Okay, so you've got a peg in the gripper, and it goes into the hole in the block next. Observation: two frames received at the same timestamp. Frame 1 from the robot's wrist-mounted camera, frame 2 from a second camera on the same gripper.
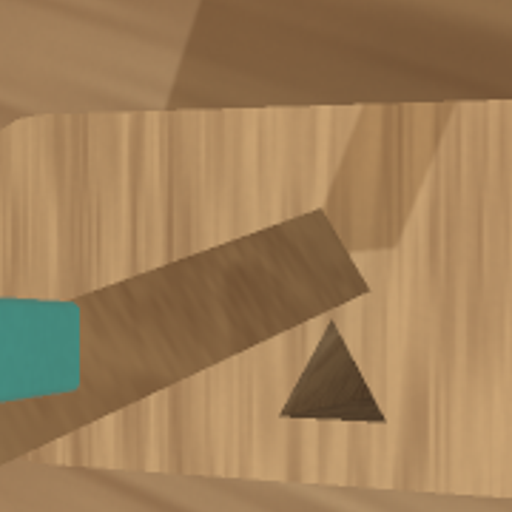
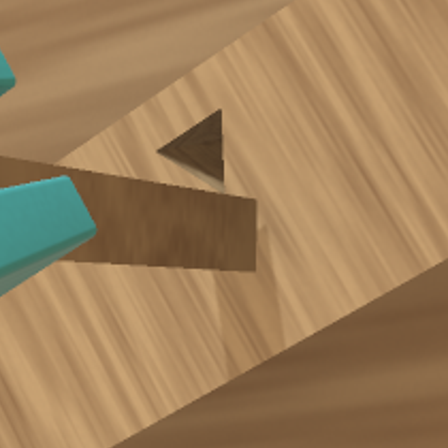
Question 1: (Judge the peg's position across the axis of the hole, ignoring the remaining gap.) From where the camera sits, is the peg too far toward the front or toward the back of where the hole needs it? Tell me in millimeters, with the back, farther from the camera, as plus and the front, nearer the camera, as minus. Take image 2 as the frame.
-2.7 mm
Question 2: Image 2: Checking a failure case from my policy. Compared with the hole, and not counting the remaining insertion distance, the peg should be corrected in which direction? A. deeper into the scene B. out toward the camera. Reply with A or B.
A
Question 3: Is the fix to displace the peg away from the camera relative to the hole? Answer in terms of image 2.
Yes
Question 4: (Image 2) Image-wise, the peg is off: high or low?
Low
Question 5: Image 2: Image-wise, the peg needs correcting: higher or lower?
Higher
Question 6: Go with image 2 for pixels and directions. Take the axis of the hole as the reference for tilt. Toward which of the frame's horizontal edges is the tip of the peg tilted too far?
Toward the bottom edge
